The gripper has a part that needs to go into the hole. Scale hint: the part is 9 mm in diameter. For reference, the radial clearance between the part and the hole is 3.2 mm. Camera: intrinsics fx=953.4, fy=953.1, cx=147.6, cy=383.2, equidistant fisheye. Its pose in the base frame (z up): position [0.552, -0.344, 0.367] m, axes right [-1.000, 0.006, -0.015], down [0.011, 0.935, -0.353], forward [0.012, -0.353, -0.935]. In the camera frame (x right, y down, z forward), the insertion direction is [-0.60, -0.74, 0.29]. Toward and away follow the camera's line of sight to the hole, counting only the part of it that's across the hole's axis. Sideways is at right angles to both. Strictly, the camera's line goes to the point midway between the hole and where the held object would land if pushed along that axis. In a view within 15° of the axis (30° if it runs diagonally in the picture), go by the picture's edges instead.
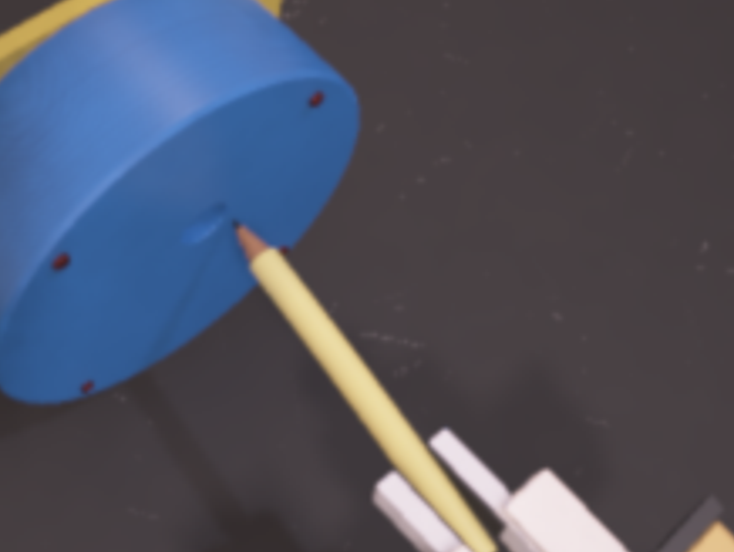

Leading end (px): (232, 220)
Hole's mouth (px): (204, 224)
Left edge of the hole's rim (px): (184, 242)
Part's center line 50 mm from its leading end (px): (335, 355)
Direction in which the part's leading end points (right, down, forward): [-0.53, -0.79, 0.31]
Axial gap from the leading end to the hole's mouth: 1.2 mm
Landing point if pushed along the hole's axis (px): (230, 217)
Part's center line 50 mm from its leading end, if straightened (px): (346, 347)
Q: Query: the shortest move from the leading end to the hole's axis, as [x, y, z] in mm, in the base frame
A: [7.9, 5.9, 6.3]
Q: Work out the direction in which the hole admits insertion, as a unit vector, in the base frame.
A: [0.60, -0.80, 0.00]
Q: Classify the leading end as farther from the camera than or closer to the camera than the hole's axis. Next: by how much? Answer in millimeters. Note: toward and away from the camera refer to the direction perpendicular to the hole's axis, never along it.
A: Can't tell exactly from this view: probably between 7.0 mm farther and 18.0 mm farther. A closer look or another angle would help.
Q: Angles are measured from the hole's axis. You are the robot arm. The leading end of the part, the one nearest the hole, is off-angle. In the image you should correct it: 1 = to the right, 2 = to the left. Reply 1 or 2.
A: 2
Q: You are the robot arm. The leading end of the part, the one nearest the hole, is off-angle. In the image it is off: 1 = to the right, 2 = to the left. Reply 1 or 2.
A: 1
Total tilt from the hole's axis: 5°
